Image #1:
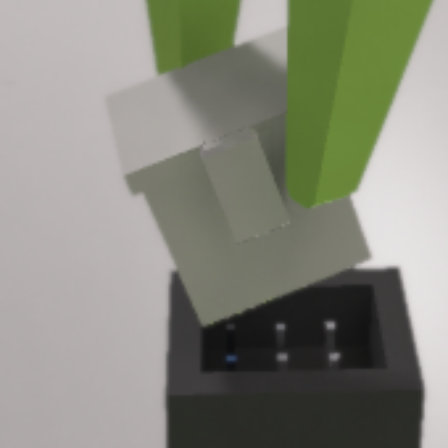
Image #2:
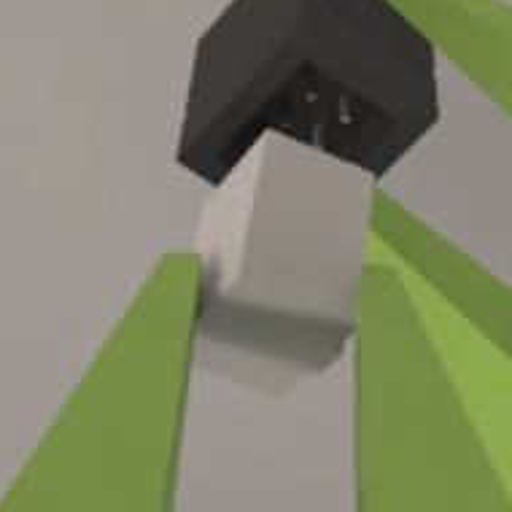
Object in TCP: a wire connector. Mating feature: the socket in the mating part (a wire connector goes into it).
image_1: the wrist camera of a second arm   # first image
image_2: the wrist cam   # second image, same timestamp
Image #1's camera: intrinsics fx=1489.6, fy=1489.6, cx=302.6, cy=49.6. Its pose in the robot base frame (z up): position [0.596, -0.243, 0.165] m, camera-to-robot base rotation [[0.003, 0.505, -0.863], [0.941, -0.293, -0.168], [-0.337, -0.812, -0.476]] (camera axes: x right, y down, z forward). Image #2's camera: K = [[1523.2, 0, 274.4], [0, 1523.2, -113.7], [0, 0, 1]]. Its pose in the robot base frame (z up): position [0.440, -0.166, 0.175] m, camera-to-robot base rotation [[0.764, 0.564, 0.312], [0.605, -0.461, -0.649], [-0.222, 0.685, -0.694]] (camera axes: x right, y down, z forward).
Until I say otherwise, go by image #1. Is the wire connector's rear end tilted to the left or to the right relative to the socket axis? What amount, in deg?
18° left
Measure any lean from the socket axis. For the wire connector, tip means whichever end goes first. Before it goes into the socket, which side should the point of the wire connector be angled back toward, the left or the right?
It should be angled back toward the left.
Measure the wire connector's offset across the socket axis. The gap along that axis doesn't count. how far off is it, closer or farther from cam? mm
farther, 0.7 mm
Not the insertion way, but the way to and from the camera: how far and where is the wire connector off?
0.7 mm too far from the camera
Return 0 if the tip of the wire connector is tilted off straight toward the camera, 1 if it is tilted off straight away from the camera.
1
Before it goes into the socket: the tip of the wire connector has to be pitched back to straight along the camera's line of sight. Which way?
Toward the lens
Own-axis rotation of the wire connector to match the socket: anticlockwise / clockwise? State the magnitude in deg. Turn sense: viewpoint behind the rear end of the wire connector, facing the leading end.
10° clockwise
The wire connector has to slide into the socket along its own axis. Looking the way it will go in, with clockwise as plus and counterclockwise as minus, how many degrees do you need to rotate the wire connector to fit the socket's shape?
+10°
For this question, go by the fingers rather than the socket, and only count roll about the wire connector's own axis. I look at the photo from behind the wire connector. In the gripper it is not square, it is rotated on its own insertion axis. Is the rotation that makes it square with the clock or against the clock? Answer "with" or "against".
against
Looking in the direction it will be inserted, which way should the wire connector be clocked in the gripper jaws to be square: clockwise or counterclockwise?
Counterclockwise
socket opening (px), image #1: (290, 326)
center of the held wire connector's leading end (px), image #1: (274, 254)
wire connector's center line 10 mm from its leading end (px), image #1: (236, 158)
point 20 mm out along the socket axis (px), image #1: (295, 111)
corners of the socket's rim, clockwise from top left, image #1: (200, 287), (372, 284), (387, 368), (200, 372)
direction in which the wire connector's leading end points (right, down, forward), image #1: [0.28, 0.81, 0.52]
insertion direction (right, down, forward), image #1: [-0.02, 0.90, 0.43]
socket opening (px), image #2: (305, 140)
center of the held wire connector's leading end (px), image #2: (287, 186)
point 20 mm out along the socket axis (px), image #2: (297, 276)
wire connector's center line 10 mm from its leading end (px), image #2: (271, 279)
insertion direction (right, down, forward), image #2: [0.05, -0.43, 0.90]
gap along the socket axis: 6.6 mm
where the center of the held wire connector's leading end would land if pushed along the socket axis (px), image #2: (290, 145)
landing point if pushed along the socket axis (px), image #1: (273, 321)
